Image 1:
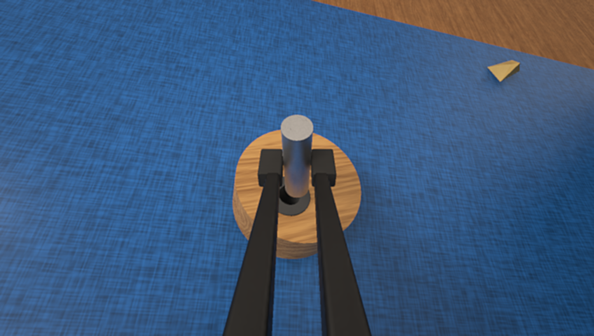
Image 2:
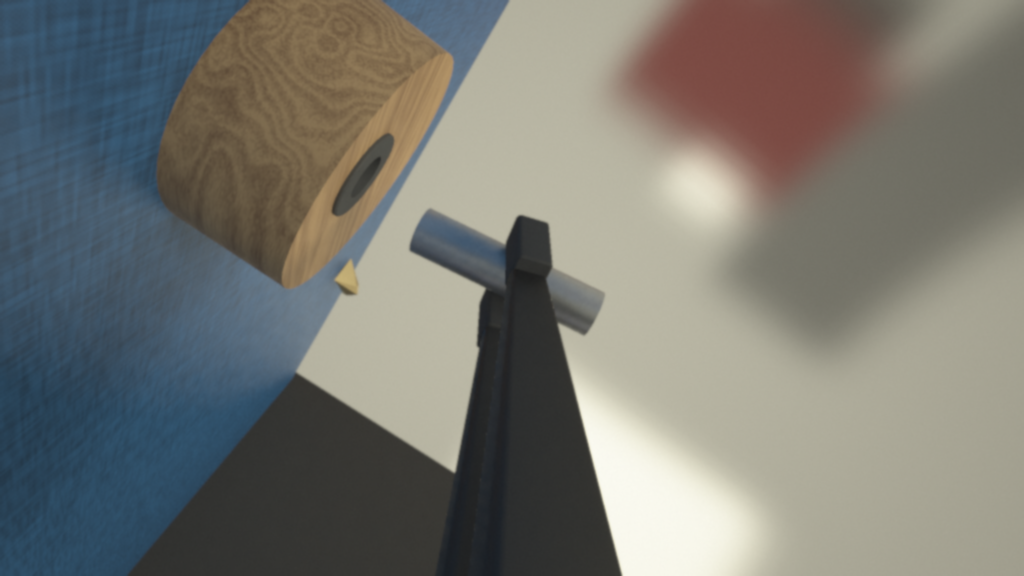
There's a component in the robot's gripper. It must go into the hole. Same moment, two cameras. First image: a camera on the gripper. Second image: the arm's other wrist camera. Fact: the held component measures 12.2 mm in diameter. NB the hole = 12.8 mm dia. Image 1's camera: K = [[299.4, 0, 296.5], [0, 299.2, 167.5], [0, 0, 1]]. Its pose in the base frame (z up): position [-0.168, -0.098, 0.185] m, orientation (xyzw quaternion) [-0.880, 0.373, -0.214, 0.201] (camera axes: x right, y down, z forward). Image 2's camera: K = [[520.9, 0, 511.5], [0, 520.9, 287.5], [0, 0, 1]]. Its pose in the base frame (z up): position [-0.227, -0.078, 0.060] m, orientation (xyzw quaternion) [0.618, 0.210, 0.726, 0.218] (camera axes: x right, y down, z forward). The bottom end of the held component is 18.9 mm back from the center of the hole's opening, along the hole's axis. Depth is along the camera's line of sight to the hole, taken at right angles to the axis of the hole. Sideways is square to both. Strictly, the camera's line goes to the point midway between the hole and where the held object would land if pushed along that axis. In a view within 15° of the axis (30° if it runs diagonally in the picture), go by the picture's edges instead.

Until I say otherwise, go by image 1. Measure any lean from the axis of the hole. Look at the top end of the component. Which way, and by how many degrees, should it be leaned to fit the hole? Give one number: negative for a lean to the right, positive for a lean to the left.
-12°
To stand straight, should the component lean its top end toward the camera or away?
away
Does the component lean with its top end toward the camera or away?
toward
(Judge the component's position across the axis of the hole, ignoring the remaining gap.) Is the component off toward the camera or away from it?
toward
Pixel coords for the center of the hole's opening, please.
x=289, y=194
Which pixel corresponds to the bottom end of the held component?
x=297, y=186
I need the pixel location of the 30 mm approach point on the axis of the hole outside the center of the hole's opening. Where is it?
x=302, y=167
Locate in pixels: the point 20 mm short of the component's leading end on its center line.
x=297, y=166
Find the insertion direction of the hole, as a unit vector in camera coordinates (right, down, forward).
[-0.23, 0.51, 0.83]
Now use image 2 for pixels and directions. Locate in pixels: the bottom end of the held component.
x=420, y=230
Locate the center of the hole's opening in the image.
x=366, y=177
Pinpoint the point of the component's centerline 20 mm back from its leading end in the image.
x=491, y=264
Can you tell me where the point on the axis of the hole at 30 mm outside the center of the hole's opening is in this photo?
x=462, y=246
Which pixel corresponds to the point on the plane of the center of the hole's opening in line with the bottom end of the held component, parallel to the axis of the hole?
x=357, y=184
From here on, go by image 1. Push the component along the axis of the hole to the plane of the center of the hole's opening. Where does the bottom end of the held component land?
x=289, y=202
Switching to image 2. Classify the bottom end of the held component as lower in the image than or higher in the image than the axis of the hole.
lower
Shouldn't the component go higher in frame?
Yes
